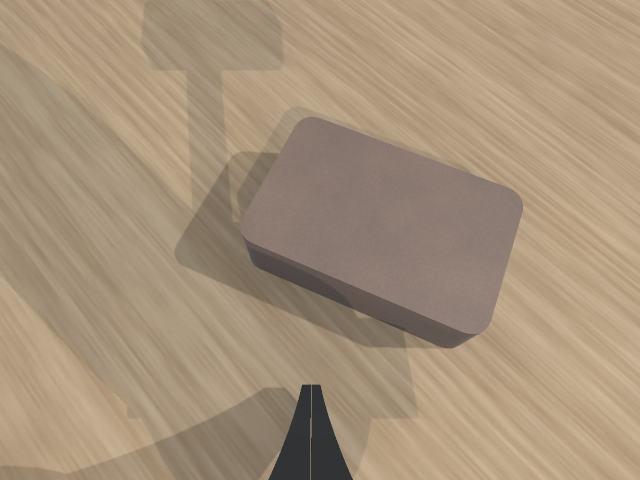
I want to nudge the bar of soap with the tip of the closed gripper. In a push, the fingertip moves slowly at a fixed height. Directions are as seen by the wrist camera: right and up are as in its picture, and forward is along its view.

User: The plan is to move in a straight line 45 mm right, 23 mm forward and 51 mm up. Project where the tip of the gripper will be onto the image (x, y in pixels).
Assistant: (429, 242)

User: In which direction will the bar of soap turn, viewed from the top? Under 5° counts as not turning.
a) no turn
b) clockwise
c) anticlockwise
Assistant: c
